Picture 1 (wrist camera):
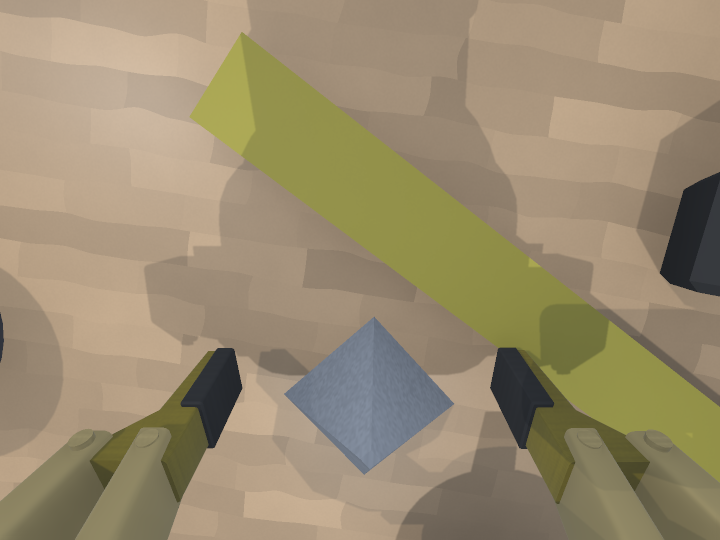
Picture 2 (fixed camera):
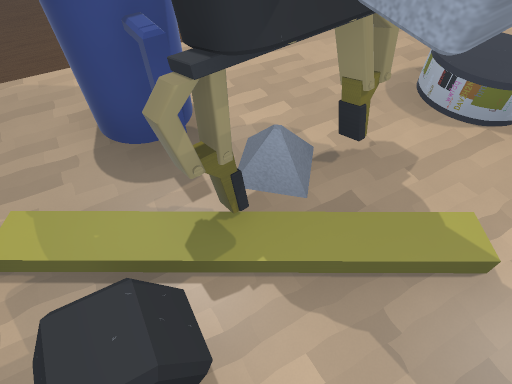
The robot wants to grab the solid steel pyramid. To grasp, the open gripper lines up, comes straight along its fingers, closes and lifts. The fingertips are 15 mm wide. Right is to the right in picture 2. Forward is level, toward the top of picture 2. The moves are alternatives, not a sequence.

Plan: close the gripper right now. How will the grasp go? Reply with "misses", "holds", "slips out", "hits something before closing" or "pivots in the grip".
slips out

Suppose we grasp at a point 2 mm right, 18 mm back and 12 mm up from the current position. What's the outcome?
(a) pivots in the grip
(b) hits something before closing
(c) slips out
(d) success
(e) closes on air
e

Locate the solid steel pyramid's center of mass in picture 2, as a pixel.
(275, 155)
